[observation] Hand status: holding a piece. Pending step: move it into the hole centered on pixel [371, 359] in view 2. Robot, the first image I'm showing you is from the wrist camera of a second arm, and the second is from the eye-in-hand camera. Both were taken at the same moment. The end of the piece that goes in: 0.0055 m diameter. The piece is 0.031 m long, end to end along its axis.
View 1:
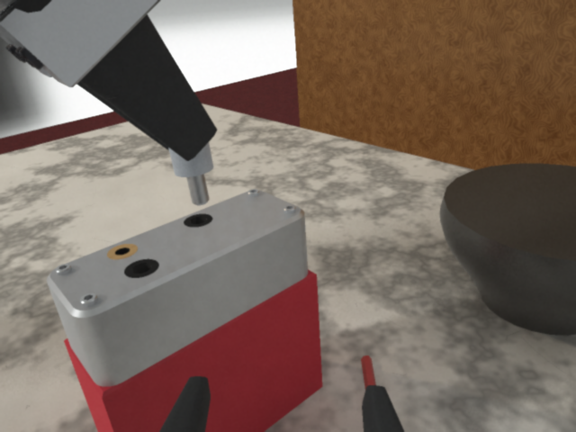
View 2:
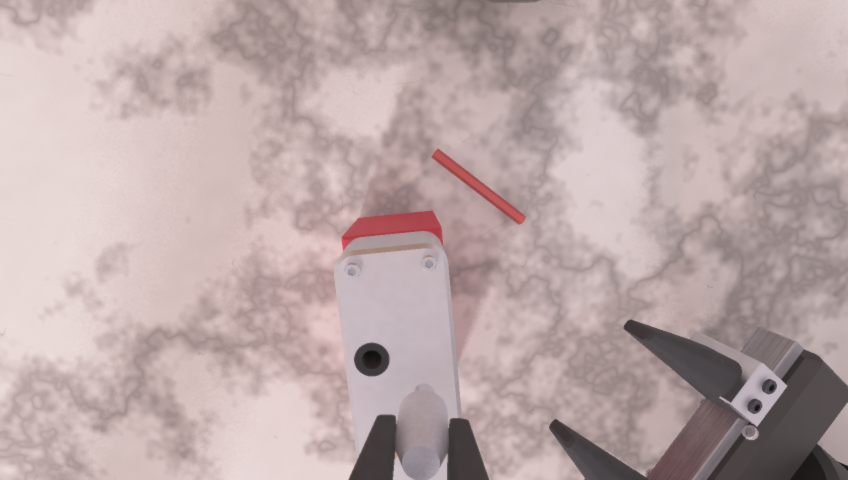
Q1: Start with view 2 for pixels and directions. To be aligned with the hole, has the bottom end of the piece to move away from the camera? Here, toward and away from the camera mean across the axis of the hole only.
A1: no
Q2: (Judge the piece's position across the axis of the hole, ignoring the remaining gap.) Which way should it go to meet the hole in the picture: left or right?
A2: Left
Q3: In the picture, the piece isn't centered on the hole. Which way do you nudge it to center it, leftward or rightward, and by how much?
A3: Leftward, 15 mm
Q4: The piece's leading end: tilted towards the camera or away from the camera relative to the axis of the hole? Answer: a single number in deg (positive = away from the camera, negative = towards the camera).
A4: -1
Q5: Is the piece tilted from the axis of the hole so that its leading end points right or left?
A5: right
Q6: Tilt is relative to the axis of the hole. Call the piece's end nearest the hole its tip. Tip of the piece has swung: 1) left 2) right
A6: 2
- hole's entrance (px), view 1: (198, 220)
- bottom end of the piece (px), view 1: (201, 202)
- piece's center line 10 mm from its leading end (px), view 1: (194, 173)
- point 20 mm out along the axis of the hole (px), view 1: (188, 167)
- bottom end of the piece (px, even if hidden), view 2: (424, 391)
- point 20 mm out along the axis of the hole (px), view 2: (366, 390)
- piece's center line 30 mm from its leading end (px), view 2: (421, 459)
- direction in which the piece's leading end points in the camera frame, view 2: [0.02, -0.17, 0.99]
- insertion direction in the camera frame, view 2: [-0.03, -0.15, 0.99]
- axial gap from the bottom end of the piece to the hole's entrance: 13 mm
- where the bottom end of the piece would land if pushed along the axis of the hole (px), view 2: (422, 371)
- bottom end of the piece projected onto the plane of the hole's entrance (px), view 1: (207, 239)
